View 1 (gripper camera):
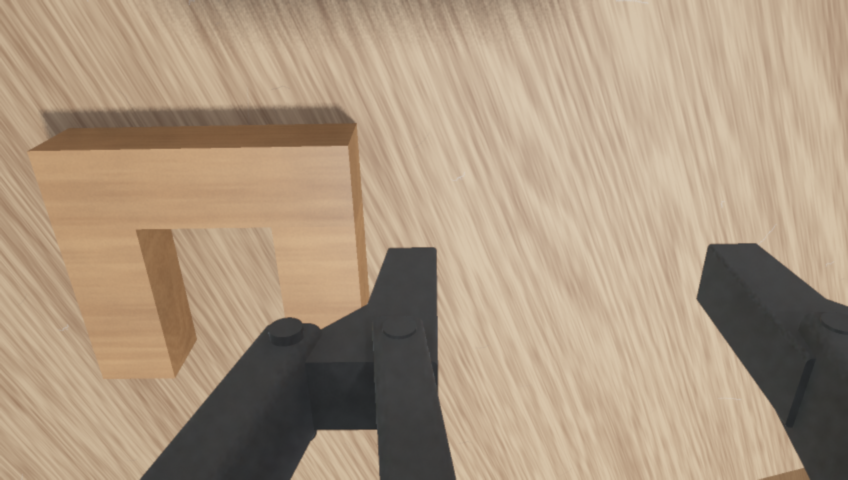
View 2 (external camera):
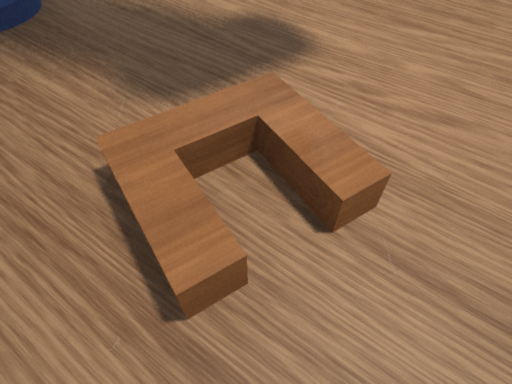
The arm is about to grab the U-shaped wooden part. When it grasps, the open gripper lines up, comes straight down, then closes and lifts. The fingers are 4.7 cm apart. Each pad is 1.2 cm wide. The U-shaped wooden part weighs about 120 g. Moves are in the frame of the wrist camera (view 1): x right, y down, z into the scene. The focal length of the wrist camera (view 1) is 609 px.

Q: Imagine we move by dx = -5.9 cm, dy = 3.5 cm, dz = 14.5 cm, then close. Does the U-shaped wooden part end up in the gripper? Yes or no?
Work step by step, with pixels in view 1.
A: Open fingertips: (287, 340) and (400, 339)
Their height above the table: 1.5 cm
Way in: clear.
The fingers overlap it by 1.2 cm from their tips.
Width at the pads: 2.9 cm
Once gripped, the pads press on it head-on.
Weight: about 120 g
Center of mass: (220, 241), 6.0 cm horizontally from the middle of where it's gripped
The pads can hold that.
Answer: Yes

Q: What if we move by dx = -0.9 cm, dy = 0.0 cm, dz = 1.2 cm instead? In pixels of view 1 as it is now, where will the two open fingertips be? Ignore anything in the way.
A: (391, 272) and (628, 269)

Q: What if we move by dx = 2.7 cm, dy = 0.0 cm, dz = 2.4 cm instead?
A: (560, 269) and (777, 267)
